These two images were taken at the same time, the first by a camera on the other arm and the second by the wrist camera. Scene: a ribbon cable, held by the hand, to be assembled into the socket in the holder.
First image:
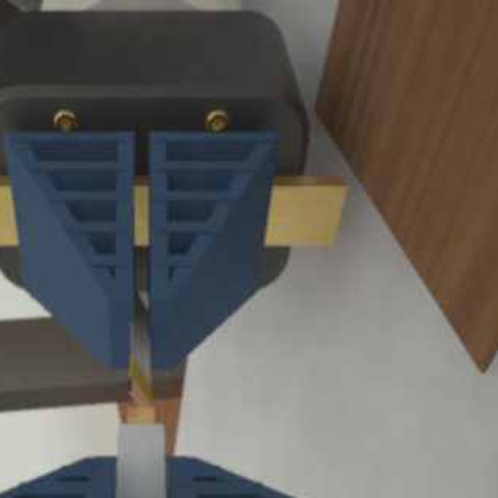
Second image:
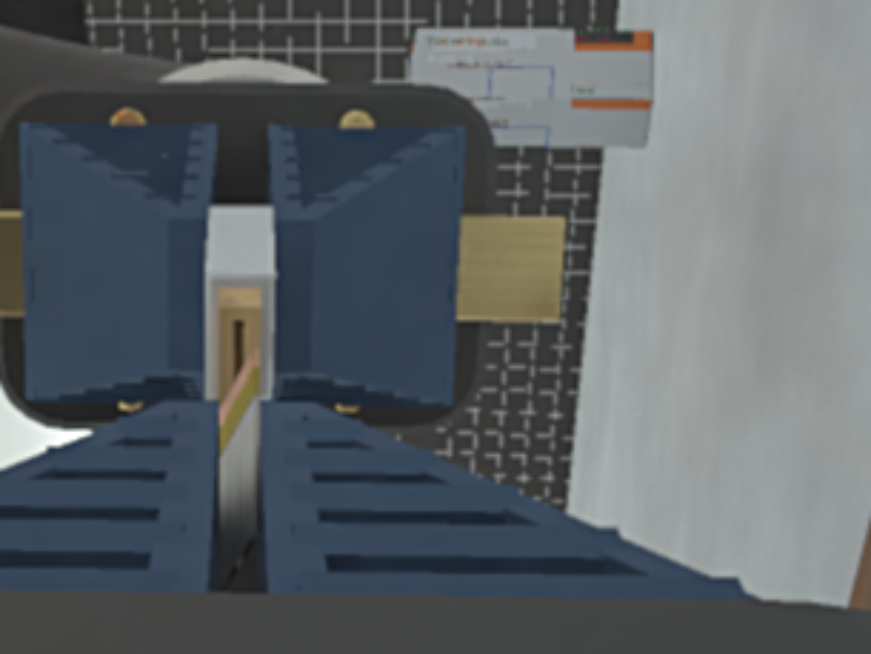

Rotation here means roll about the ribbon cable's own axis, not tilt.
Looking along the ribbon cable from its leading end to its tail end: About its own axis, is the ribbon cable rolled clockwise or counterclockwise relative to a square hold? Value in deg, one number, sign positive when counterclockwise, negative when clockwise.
25
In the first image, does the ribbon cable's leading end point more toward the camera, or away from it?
Toward
